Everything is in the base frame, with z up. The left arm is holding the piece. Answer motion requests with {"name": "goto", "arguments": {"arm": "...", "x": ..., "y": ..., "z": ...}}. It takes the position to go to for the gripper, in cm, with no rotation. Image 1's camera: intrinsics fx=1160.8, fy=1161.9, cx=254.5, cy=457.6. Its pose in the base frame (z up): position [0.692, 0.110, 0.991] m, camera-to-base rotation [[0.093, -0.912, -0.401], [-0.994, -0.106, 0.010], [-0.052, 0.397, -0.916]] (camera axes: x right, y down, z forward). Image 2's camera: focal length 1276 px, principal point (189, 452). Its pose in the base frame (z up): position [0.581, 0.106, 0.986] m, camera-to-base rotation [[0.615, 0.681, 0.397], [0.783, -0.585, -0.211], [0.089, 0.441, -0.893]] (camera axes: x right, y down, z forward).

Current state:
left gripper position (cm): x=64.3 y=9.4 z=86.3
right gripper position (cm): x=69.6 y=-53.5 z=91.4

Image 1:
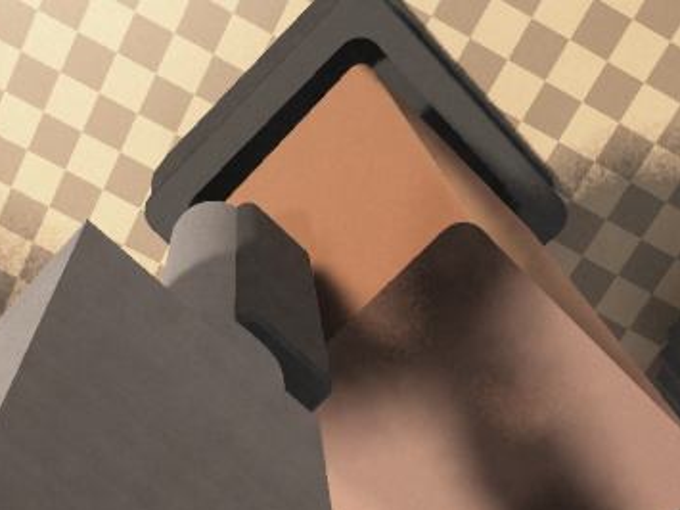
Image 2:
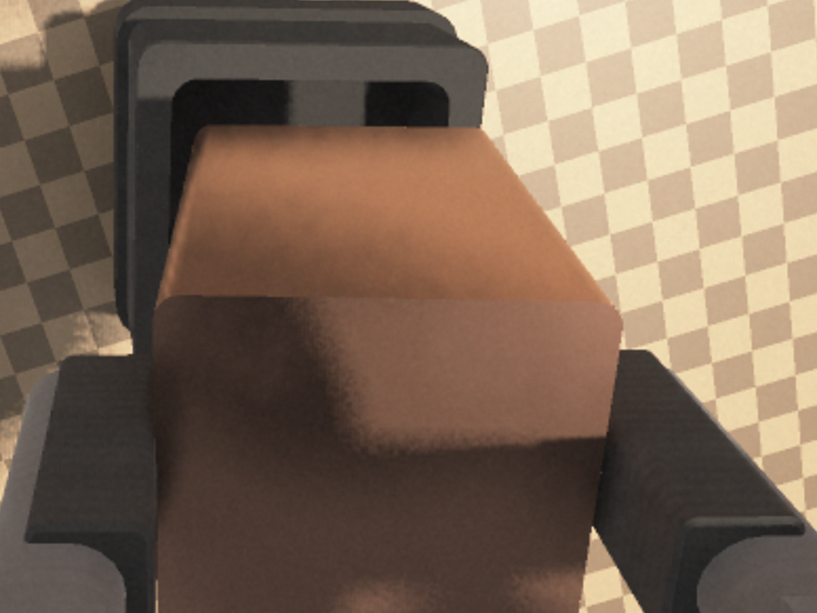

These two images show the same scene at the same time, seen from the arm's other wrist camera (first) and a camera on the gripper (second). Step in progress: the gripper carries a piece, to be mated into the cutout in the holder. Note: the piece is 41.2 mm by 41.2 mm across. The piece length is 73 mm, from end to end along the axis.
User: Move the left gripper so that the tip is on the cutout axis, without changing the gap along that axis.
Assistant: {"name": "goto", "arguments": {"arm": "left", "x": 64.3, "y": 9.4, "z": 86.3}}
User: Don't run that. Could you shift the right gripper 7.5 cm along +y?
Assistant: {"name": "goto", "arguments": {"arm": "right", "x": 69.6, "y": -46.0, "z": 91.4}}
